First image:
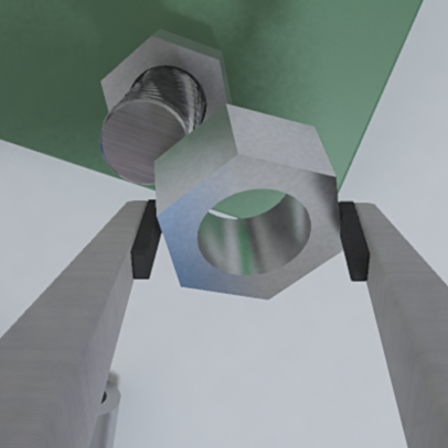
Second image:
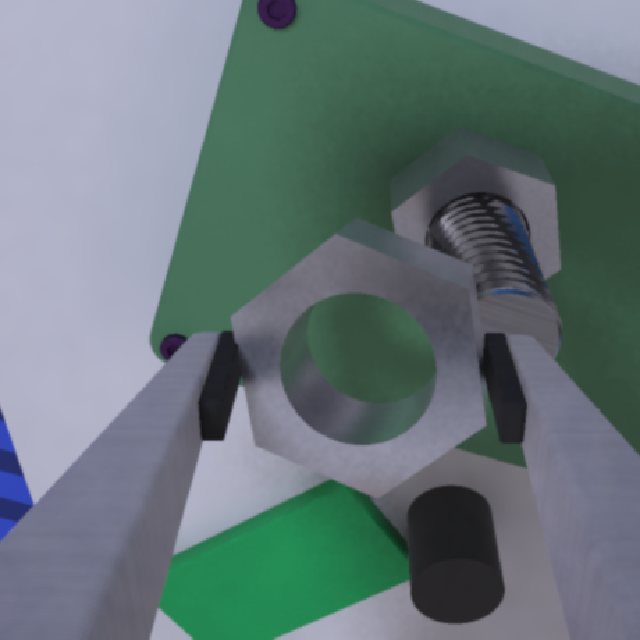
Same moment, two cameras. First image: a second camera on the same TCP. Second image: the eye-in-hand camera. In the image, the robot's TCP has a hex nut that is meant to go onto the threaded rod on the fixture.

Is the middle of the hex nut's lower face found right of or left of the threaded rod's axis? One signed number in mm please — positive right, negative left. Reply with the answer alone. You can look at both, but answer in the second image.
-15.7
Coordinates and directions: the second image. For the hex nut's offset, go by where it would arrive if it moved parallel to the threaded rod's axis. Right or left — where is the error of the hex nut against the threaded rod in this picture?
Left
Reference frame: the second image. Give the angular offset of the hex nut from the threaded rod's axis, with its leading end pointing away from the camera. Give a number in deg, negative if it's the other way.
18
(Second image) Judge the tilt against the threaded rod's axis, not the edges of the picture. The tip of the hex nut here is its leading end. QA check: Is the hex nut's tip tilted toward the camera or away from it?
The tip is tilted 18° away from the camera.
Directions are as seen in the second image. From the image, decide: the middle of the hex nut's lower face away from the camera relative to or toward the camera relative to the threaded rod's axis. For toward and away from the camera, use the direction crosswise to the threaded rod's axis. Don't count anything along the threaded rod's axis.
toward
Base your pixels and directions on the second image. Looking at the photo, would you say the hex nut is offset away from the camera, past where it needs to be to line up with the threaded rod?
No
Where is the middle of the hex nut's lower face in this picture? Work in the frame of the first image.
(241, 179)
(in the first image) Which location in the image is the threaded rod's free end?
(144, 143)
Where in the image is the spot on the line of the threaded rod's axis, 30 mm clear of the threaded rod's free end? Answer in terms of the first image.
(105, 212)
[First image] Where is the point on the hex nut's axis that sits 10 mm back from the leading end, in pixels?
(251, 218)
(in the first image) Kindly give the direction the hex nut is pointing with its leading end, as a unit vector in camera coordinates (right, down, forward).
[-0.15, -0.60, 0.79]
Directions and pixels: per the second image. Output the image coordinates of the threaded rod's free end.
(502, 341)
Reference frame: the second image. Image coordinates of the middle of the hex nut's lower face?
(375, 337)
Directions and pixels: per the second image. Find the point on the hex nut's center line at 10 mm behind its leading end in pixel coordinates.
(362, 360)
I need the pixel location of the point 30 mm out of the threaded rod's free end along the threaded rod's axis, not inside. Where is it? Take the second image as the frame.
(543, 505)
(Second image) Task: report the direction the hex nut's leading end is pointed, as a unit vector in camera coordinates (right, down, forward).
[0.15, -0.23, 0.96]
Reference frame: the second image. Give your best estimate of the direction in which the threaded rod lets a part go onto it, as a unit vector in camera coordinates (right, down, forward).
[0.00, -0.51, 0.86]
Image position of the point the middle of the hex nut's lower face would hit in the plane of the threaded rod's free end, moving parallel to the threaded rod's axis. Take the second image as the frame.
(375, 313)
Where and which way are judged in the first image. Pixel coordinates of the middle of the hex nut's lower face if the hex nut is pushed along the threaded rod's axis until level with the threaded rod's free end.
(242, 168)
